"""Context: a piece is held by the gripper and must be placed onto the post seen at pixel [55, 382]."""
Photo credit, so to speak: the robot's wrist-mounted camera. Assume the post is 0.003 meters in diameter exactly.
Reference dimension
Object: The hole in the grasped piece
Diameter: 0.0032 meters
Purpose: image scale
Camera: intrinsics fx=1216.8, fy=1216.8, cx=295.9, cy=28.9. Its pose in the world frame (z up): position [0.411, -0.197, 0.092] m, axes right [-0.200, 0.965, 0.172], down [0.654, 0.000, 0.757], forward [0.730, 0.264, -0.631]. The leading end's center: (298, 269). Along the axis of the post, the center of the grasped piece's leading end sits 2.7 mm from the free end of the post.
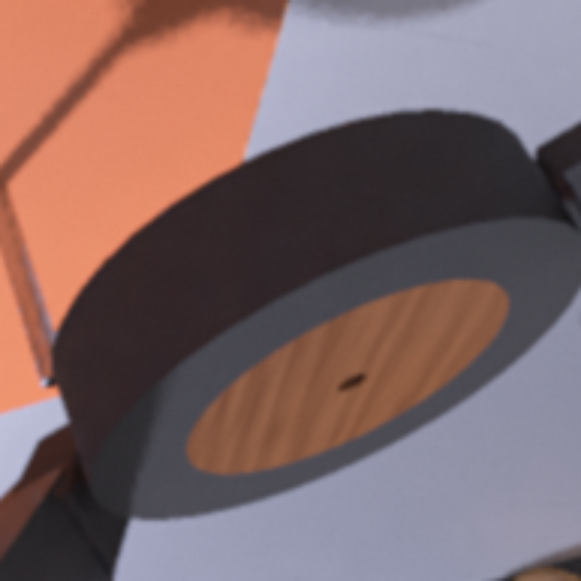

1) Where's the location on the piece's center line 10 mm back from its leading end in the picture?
(340, 355)

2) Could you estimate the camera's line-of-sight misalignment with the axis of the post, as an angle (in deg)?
66.9

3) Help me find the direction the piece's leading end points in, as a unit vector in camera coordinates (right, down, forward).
[-0.41, -0.73, 0.55]

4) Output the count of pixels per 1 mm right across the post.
9.9

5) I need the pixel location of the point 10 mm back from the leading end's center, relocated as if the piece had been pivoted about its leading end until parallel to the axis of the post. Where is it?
(338, 356)

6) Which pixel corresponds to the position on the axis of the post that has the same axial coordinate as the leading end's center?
(62, 405)

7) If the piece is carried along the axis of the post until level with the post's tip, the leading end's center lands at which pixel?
(288, 248)

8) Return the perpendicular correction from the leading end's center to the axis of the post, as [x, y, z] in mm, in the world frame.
[15.7, -23.0, 5.5]

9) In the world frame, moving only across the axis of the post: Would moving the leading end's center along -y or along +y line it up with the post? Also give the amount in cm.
2.30 cm -y

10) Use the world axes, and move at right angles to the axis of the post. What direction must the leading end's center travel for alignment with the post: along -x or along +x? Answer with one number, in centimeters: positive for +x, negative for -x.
1.57

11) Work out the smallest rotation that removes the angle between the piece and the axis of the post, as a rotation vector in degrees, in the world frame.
[1, 1, 0]

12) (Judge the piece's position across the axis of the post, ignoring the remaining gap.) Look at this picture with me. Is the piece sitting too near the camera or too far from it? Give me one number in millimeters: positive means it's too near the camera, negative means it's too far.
+8.3 mm

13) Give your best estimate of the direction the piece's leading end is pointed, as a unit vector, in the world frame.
[0.01, -0.25, -0.97]

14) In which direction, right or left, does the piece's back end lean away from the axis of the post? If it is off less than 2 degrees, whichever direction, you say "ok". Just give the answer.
ok
